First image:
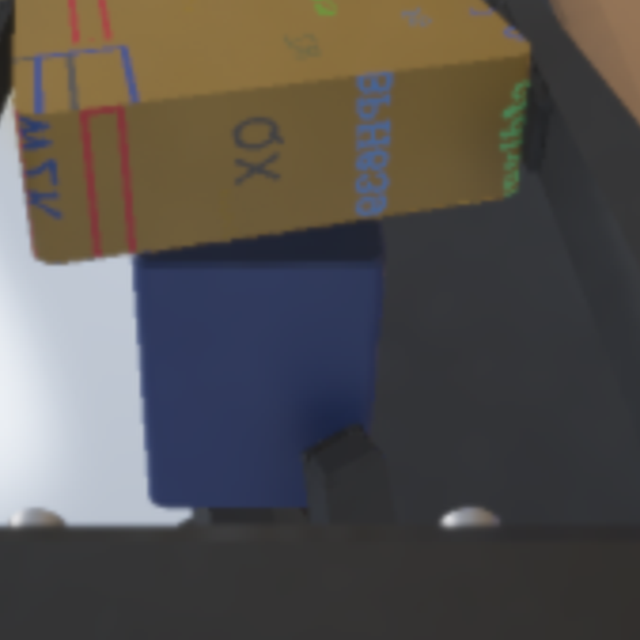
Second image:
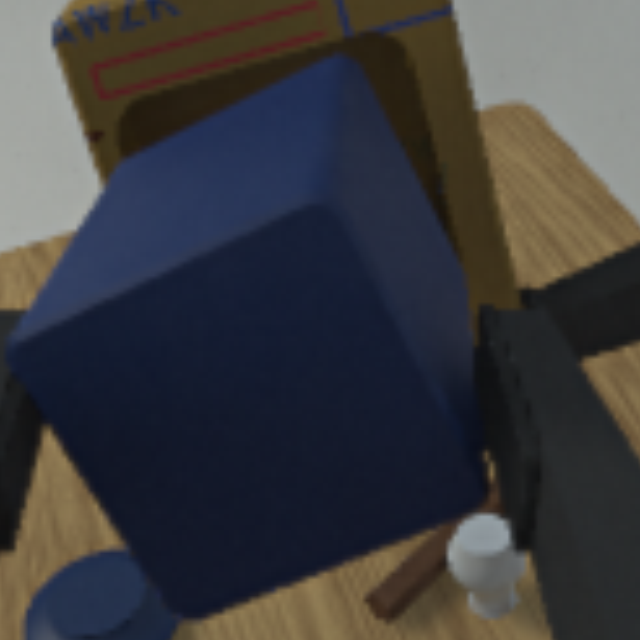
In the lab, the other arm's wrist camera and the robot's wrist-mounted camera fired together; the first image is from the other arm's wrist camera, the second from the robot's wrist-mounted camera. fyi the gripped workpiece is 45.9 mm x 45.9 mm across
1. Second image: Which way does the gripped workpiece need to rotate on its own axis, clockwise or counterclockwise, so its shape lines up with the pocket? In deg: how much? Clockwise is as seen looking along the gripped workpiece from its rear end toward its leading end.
Clockwise, 12.1°
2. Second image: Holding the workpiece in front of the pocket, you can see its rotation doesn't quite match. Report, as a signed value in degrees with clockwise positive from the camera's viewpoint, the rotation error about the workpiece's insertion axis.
-12.1 degrees
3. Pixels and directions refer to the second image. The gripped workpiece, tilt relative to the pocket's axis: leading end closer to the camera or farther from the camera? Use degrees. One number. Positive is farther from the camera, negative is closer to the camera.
-0.9
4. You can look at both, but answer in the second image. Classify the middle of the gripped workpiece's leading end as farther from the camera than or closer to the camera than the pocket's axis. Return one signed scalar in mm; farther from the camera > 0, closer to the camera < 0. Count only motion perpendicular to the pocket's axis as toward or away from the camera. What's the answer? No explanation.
-1
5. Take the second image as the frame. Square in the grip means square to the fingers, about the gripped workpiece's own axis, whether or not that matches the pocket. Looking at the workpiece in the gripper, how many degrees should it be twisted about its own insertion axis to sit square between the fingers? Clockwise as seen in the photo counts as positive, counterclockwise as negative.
28.0°
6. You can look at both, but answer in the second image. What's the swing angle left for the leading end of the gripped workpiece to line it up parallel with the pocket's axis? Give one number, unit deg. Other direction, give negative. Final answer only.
+5.5
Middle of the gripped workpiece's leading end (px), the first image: (258, 180)
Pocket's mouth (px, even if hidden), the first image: (263, 121)
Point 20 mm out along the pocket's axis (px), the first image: (264, 209)
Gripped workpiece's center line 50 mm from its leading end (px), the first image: (256, 360)
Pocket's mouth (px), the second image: (294, 207)
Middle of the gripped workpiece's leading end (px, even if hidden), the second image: (289, 229)
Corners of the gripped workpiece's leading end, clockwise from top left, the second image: (112, 172), (348, 53), (465, 285), (237, 386)
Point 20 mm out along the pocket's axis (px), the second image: (297, 246)
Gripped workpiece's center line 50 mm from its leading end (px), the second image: (261, 361)
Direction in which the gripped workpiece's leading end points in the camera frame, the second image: [0.09, -0.39, 0.91]
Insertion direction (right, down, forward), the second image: [0.00, -0.37, 0.93]
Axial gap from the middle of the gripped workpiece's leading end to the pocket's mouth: 14 mm
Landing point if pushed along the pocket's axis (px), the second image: (288, 203)
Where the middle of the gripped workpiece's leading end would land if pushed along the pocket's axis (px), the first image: (256, 119)
